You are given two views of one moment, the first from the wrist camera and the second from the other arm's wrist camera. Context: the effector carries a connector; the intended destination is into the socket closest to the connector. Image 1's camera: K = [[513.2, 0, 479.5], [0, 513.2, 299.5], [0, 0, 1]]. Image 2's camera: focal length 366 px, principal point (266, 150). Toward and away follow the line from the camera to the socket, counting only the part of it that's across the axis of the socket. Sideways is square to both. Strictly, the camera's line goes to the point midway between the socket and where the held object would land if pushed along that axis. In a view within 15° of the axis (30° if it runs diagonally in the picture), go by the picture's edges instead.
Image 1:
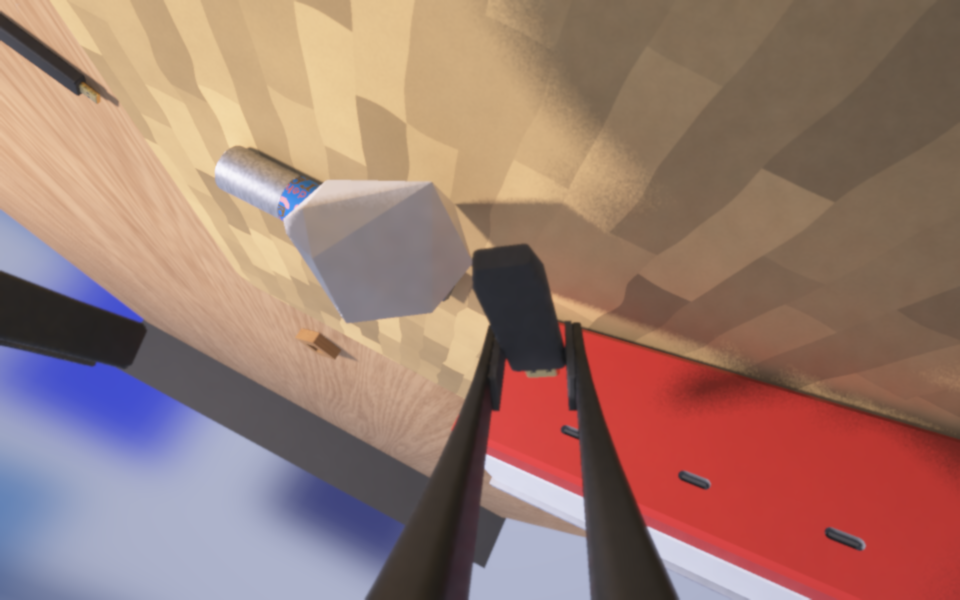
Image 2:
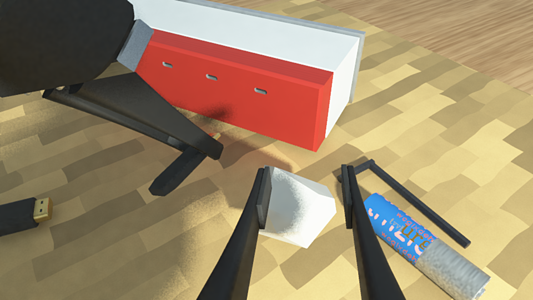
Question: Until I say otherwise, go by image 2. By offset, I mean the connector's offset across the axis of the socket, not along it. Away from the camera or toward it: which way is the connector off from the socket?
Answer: toward
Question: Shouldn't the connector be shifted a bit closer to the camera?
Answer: No
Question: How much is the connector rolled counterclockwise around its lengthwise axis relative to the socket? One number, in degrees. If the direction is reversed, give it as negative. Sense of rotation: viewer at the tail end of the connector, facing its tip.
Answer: 24
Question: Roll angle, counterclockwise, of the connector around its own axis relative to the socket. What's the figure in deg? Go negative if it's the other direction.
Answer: 24
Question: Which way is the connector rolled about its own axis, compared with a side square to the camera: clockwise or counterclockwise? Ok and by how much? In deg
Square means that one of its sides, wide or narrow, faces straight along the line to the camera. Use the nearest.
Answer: clockwise, 28°
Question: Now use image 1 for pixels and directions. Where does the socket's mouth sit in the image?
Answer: (573, 432)
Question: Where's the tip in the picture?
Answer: (542, 372)
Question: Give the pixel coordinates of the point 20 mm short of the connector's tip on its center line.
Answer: (528, 333)
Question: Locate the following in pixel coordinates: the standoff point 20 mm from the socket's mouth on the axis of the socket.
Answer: (565, 410)
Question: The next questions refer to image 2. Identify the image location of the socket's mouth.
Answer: (260, 91)
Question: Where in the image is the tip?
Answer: (215, 134)
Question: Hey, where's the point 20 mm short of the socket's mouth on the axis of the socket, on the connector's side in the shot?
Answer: (245, 107)
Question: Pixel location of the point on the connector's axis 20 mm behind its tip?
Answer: (192, 156)
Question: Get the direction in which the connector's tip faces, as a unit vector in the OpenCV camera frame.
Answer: [0.47, -0.59, 0.66]
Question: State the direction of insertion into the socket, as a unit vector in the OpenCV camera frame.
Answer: [0.46, -0.60, 0.66]
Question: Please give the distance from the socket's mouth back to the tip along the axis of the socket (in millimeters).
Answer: 52.7 mm
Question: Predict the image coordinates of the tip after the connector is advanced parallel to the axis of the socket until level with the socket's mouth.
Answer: (260, 87)
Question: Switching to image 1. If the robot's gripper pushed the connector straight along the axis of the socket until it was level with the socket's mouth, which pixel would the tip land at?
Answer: (569, 441)
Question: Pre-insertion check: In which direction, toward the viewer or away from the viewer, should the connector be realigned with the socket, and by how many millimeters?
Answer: Away from the viewer, 2.2 mm
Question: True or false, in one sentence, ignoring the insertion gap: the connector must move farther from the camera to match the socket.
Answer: True, it must move farther from the camera.
